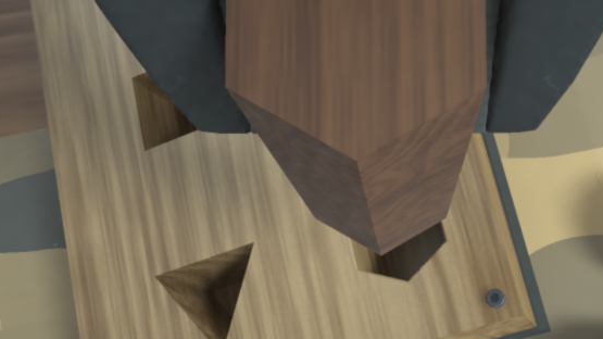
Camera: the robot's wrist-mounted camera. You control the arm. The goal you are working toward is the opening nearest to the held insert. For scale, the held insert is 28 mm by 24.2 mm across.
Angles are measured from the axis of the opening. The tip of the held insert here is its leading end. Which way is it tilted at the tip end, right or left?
left

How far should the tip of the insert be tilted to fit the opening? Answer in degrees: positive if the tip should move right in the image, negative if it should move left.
+17°

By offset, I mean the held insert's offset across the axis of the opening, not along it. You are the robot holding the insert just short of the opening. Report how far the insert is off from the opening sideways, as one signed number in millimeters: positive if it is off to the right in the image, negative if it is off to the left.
+15.1 mm

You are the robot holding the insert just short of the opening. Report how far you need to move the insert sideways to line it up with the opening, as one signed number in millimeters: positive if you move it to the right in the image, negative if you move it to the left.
-15.1 mm

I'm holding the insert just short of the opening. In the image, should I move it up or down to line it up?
up

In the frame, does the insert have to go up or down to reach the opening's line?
It has to go up in the frame.

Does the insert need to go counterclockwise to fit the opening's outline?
Yes

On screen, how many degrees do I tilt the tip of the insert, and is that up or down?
4°, down

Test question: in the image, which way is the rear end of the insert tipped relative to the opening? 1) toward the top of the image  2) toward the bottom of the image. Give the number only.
2
